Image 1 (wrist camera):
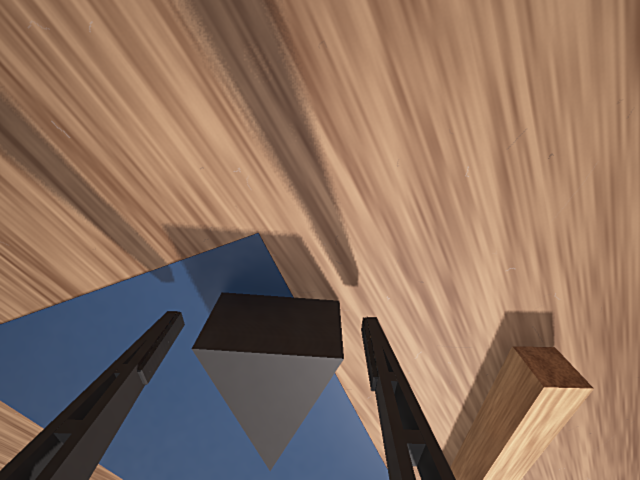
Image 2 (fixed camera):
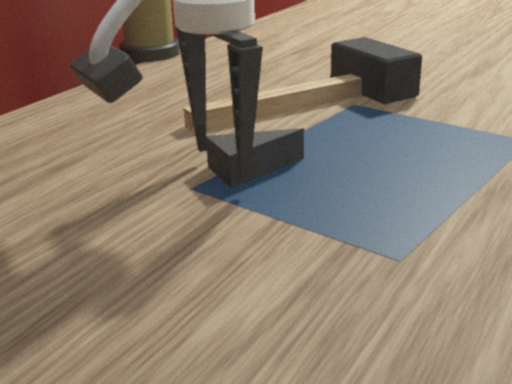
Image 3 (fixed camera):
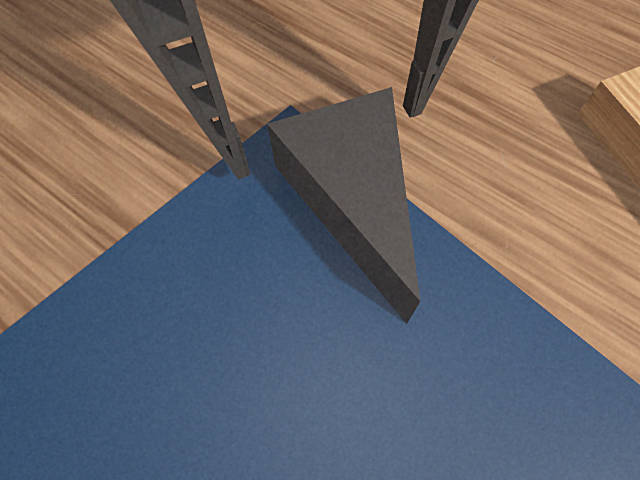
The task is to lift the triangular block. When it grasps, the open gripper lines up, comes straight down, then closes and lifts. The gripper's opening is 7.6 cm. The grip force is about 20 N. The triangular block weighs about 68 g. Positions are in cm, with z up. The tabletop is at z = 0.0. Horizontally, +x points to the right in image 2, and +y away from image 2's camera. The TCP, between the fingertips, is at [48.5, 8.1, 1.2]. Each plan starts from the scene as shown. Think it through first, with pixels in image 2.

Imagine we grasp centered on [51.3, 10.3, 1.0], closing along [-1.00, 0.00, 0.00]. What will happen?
Open fingertips: [212, 158] and [294, 156]
Their height above the table: 1.0 cm
Way in: a finger hits the triangular block at [211, 135].
Answer: A finger hits the triangular block on the way in.

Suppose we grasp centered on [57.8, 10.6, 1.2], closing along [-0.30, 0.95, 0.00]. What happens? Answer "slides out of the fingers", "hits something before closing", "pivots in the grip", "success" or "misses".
Open fingertips: [308, 138] and [340, 167]
Their height above the table: 1.2 cm
Way in: clear.
Between the pads: nothing. They close 0.8 cm to the side of it.
Answer: misses

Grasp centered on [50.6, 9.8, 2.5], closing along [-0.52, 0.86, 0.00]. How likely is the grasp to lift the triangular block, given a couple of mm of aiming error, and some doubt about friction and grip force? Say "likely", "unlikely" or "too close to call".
Open fingertips: [225, 132] and [267, 158]
Their height above the table: 2.5 cm
Way in: clear.
The fingers overlap it by 0.7 cm from their tips.
Width at the pads: 3.8 cm
Once gripped, the pads press on it about 15° from head-on.
Weight: about 68 g
Center of mass: [247, 155], 0.1 cm horizontally from the middle of where it's gripped
The pads can hold that.
Answer: likely

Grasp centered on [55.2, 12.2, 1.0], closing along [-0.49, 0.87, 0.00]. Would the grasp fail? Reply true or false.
Open fingertips: [273, 136] and [316, 162]
Their height above the table: 1.0 cm
Way in: clear.
The fingers overlap it by 2.2 cm from their tips.
Width at the pads: 0.6 cm
Once gripped, the pads press on it about 15° from head-on.
Weight: about 68 g
Center of mass: [247, 155], 5.2 cm horizontally from the middle of where it's gripped
The pads can hold that.
Answer: false

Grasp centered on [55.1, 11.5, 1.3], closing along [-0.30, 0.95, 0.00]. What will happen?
Open fingertips: [279, 134] and [308, 163]
Their height above the table: 1.3 cm
Way in: clear.
The fingers overlap it by 1.9 cm from their tips.
Width at the pads: 0.9 cm
Once gripped, the pads press on it about 15° from head-on.
Weight: about 68 g
Center of mass: [247, 155], 4.7 cm horizontally from the middle of where it's gripped
The pads can hold that.
Answer: It's held firmly, and lifts cleanly.

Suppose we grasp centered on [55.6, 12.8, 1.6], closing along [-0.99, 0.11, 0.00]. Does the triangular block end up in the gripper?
Open fingertips: [258, 139] and [337, 140]
Their height above the table: 1.6 cm
Way in: clear.
Between the pads: nothing. They close 0.3 cm to the side of it.
Answer: No

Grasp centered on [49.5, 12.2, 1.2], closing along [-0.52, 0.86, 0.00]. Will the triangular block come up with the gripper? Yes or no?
Open fingertips: [215, 136] and [255, 161]
Their height above the table: 1.2 cm
Way in: a finger hits the triangular block at [257, 140].
Answer: No

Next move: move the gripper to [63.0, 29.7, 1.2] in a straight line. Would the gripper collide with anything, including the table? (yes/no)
Path of the gripper's tip: [222, 165] to [352, 89]
Height above the table: 1.2 cm to 1.2 cm
After 5.7 cm, a finger hits the triangular block at [273, 139].
Answer: yes
